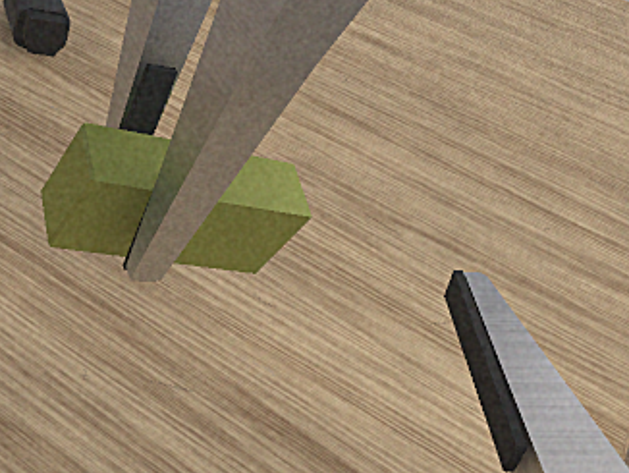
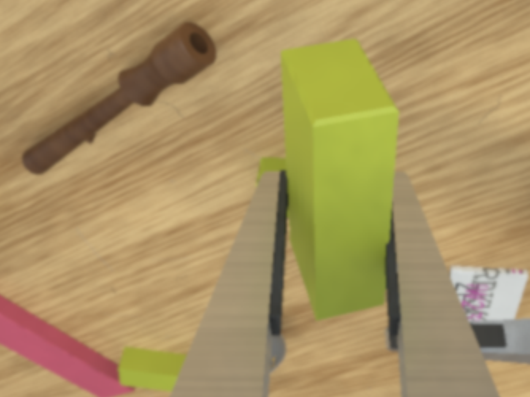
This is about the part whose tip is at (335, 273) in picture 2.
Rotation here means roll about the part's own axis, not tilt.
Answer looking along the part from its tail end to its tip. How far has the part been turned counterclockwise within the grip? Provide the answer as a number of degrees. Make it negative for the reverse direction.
16

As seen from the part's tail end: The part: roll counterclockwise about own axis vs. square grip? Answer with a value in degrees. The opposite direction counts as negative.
16

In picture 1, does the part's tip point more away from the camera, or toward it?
toward

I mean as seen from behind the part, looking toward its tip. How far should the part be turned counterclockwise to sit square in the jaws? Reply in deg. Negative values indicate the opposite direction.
-16
